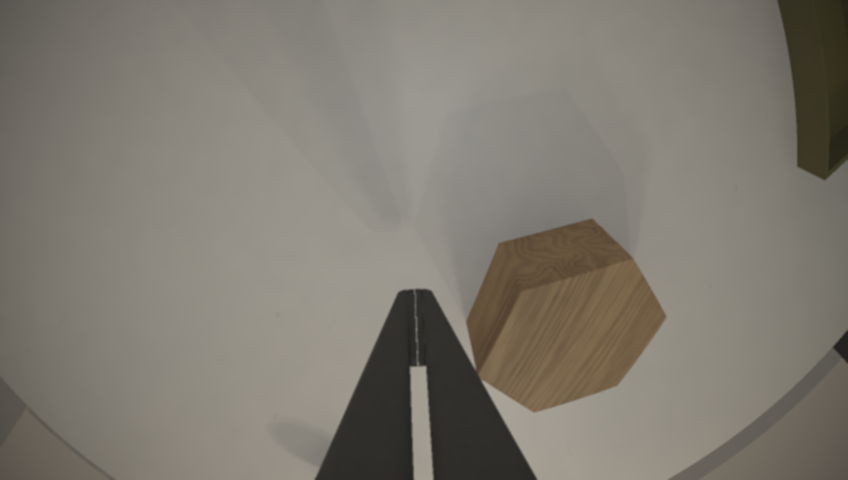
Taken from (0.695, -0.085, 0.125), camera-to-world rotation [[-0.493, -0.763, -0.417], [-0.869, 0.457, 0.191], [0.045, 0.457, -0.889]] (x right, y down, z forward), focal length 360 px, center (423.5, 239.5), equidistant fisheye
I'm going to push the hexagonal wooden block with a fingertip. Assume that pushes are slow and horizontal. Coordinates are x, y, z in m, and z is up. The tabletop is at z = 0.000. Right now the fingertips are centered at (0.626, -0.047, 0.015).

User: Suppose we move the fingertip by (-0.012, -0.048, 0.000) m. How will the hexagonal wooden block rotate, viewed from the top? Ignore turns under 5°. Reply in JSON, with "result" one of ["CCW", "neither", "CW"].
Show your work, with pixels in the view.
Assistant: The push goes from (414, 293) to (542, 258).
In the view, it goes mostly right.
The center of mass is at (565, 321).
The push's line passes above the center of mass.
Pushing right, above the center of mass, turns it clockwise.
Answer: {"result": "CW"}

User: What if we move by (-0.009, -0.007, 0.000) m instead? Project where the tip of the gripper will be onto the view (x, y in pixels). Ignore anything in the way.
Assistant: (442, 302)
